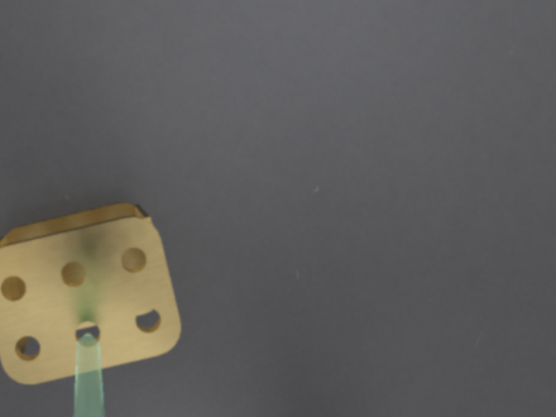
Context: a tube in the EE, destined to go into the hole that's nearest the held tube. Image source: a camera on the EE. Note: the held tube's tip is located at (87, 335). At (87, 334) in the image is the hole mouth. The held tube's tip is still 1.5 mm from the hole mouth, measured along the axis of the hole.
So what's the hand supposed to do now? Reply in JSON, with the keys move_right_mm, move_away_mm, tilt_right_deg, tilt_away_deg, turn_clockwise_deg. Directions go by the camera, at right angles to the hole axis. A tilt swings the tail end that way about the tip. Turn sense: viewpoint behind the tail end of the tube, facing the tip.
{"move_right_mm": 0.0, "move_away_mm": 0.0, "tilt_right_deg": 0, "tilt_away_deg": 0, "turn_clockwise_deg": 0}
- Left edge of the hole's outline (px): (75, 334)
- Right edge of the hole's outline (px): (100, 334)
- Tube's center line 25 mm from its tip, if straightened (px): (88, 366)
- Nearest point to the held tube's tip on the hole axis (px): (87, 335)
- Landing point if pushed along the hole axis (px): (87, 334)
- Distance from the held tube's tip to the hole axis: 0.0 mm
